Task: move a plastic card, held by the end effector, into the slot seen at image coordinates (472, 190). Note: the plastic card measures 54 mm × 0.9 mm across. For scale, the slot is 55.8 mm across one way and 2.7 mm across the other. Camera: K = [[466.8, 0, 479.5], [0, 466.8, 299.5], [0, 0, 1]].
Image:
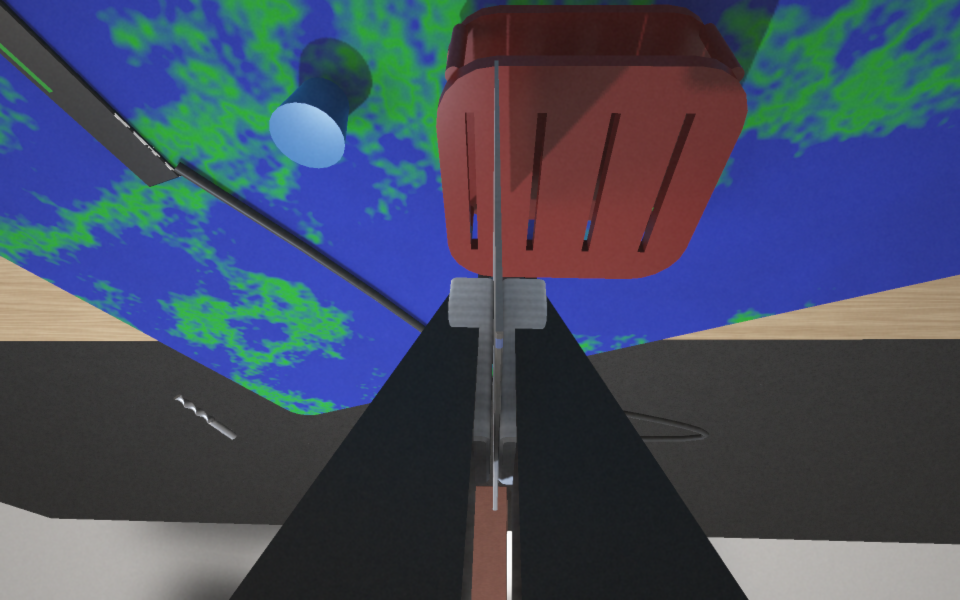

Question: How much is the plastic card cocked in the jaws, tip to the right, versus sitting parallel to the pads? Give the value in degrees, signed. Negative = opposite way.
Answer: -1

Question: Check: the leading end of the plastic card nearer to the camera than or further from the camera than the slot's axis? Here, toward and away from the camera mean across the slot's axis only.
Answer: nearer

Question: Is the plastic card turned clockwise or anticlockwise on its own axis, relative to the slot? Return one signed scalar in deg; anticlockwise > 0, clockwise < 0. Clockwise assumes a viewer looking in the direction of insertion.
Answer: 0

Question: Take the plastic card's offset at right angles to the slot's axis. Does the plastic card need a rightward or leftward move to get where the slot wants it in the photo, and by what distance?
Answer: Leftward, 6.5 mm

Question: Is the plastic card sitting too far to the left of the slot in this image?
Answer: No

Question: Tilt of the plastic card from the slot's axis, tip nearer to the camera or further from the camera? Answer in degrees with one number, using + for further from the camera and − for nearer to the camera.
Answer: 6

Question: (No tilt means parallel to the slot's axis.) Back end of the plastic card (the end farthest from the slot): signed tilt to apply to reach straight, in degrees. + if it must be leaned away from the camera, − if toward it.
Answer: 6°

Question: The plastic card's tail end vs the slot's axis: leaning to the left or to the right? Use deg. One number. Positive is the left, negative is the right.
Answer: -1

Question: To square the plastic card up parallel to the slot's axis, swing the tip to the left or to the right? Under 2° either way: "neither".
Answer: neither

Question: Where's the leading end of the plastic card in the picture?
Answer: [495, 161]

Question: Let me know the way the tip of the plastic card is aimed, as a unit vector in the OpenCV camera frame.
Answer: [0.02, -0.72, 0.70]

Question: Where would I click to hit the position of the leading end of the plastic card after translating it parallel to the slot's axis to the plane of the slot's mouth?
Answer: [496, 137]
